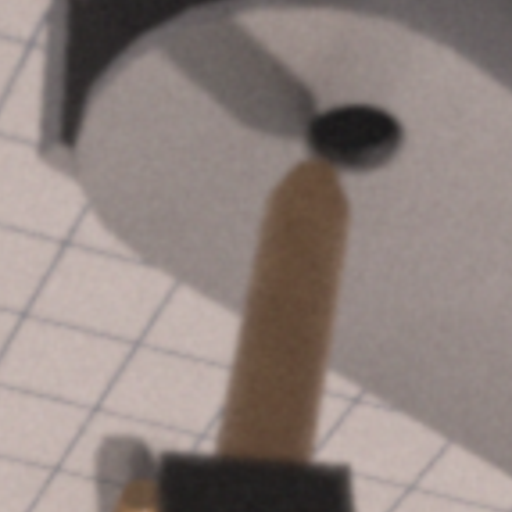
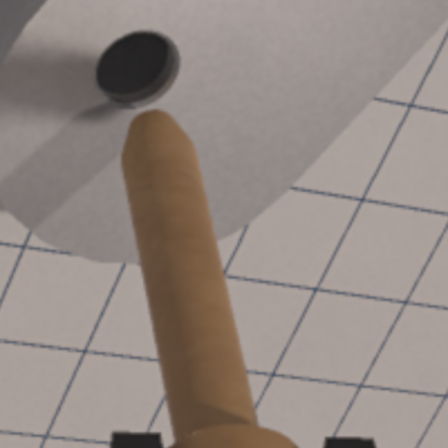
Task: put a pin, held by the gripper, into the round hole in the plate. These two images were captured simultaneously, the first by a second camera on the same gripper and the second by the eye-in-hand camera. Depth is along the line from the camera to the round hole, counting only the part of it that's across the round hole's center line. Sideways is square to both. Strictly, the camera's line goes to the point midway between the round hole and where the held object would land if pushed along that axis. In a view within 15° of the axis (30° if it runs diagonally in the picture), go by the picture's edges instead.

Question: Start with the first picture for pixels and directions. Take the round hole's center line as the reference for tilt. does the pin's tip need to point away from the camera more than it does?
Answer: no

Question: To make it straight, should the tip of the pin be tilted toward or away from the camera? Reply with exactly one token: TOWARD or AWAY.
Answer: TOWARD

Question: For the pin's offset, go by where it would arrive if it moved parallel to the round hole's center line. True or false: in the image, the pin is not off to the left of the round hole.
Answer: False

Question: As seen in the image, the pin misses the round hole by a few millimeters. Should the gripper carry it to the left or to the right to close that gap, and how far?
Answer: To the right, 3.6 mm

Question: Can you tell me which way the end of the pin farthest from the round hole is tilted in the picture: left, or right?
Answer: Left
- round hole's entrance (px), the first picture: (354, 139)
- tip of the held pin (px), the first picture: (313, 180)
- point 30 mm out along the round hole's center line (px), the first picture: (369, 425)
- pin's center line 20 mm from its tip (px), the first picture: (285, 333)
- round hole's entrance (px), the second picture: (136, 70)
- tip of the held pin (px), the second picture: (152, 127)
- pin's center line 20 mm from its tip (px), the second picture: (182, 273)
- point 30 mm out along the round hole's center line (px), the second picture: (252, 243)
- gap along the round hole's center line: 4.8 mm
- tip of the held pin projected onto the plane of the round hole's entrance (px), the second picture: (135, 101)
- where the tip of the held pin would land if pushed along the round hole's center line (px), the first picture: (312, 138)
